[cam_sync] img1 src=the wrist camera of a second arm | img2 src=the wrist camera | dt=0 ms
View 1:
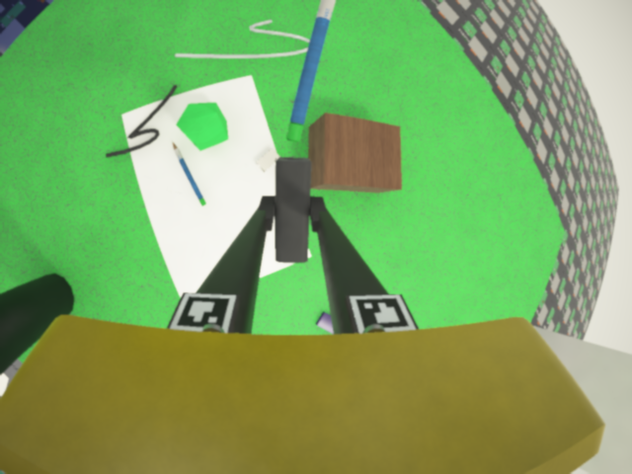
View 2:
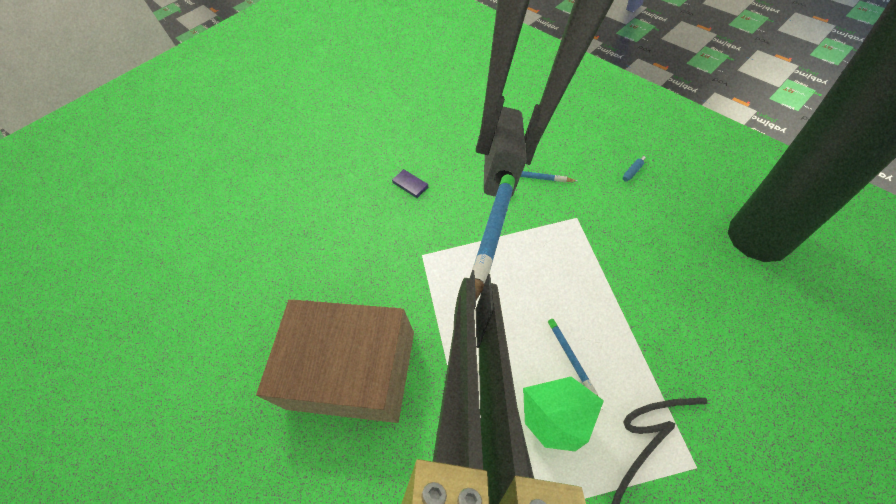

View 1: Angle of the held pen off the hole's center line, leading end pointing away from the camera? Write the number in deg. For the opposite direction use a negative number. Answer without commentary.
+1

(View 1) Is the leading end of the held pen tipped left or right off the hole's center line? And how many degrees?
11° left

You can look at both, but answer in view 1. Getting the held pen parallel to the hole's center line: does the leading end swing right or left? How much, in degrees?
11° right

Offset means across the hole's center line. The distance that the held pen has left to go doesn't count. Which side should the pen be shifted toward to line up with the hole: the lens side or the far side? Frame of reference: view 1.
the far side

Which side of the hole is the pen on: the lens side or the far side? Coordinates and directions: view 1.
the lens side
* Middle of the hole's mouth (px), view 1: (293, 158)
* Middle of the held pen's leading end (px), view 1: (292, 141)
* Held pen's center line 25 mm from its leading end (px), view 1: (302, 99)
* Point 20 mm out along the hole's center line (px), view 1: (294, 125)
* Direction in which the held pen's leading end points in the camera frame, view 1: [-0.23, 0.92, 0.33]
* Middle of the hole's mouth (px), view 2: (503, 178)
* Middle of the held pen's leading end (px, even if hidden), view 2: (508, 179)
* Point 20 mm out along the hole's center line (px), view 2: (504, 197)
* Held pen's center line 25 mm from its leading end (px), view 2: (501, 202)
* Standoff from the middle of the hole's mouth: 10.6 mm
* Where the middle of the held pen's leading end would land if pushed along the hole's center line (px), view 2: (508, 170)
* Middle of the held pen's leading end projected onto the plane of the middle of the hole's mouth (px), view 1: (291, 159)

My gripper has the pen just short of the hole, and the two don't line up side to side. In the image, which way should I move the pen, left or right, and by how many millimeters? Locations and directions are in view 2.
Left, 2.7 mm

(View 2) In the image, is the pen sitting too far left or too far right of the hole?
Right
